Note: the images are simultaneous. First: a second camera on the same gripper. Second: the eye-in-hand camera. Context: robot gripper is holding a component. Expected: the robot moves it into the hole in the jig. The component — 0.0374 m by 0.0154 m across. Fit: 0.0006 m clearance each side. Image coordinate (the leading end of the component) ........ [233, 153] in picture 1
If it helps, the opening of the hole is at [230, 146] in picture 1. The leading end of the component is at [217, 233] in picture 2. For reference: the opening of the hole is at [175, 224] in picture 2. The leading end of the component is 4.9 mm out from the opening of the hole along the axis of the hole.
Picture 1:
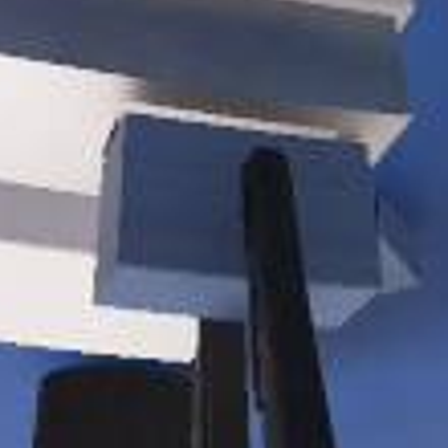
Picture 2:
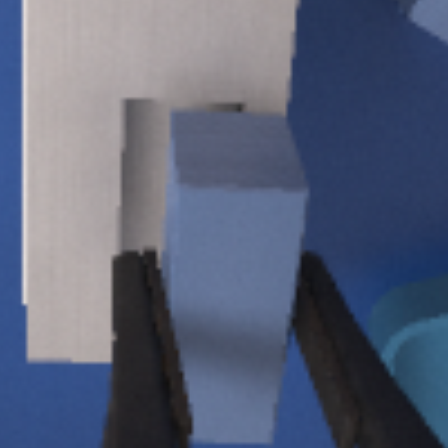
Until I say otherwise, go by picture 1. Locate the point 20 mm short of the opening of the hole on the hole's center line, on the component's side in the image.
[232, 259]

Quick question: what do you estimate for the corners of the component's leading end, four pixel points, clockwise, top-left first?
[127, 111], [363, 143], [326, 189], [105, 160]

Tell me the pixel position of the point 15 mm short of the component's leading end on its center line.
[235, 241]

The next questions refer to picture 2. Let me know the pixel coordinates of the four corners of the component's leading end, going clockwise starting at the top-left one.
[174, 111], [281, 116], [254, 342], [159, 338]

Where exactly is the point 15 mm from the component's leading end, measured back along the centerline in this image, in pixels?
[224, 287]

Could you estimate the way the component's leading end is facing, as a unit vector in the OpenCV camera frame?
[0.08, -0.50, 0.86]

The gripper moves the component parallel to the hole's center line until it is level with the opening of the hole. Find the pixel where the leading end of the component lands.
[215, 217]

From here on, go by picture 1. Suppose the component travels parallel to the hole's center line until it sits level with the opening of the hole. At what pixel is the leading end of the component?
[233, 126]

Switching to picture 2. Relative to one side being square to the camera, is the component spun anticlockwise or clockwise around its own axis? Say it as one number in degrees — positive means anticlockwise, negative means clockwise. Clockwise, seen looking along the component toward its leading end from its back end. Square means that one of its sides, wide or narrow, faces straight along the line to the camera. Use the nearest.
-11
